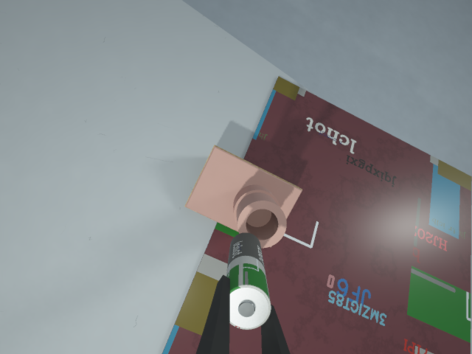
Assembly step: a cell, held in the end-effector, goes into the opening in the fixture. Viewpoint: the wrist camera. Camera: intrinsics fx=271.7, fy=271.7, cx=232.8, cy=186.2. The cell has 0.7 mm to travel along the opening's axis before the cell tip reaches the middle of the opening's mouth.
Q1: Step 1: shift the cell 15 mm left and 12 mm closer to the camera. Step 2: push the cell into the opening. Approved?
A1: No. That move goes the wrong way. Swing the cell's tail end 3 degrees right, pivoting on its tip. Move the cell 15 mm right and 12 mm closer to the camera. Then slide it straight in.
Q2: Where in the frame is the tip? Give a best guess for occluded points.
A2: (245,247)
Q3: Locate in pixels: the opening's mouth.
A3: (262,224)
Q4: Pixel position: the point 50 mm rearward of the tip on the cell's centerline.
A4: (246,284)
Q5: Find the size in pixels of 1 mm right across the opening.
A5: 1.5
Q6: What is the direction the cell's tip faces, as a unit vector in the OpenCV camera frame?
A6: [0.04, -0.15, 0.99]
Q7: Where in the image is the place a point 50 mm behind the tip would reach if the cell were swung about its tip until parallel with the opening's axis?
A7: (251,284)
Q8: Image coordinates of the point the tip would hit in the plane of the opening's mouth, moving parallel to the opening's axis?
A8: (245,246)
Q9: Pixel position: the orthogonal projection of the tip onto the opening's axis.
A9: (262,225)
